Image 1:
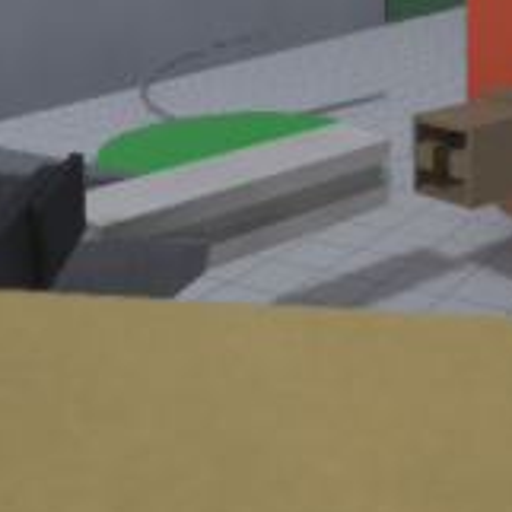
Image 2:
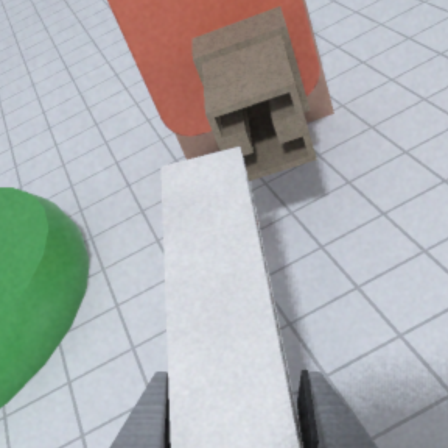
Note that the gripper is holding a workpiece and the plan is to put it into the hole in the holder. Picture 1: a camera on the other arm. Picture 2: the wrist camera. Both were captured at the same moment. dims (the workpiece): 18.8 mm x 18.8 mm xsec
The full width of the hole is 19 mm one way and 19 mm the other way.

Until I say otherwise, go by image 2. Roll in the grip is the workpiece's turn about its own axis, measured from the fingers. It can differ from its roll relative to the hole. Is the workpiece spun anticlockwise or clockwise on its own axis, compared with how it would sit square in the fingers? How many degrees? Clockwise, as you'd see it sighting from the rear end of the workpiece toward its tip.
14° anticlockwise
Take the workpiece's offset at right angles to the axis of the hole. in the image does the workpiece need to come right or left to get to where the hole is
right
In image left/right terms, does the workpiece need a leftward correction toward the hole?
No
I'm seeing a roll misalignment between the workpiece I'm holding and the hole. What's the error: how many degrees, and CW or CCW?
6° CW
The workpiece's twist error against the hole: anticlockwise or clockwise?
The twist error is clockwise.
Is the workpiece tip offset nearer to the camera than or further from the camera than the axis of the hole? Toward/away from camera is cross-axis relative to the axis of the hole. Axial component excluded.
Further
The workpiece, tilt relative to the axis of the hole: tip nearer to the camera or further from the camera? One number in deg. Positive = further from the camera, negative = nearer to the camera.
-2
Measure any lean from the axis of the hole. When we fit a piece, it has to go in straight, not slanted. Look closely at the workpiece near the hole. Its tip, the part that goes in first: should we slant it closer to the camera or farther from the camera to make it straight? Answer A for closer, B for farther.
B
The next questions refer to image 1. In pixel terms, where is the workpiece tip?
(366,162)
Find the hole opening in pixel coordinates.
(441,161)
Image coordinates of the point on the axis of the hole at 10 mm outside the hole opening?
(414,168)
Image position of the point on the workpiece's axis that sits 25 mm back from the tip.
(293,185)
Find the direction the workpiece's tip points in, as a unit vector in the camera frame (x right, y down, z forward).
[0.73, -0.22, 0.65]
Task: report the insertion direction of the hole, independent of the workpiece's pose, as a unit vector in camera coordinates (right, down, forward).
[0.75, -0.19, 0.64]
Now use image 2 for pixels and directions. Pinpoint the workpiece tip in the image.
(210,188)
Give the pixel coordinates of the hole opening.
(262,137)
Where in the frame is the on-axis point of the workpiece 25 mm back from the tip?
(218,258)
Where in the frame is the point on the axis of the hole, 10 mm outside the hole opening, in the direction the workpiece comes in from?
(266,159)
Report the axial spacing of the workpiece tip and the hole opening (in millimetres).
14.2
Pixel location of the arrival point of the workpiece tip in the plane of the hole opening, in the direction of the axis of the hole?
(207,156)
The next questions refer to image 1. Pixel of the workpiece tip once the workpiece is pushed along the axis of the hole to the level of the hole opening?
(404,152)
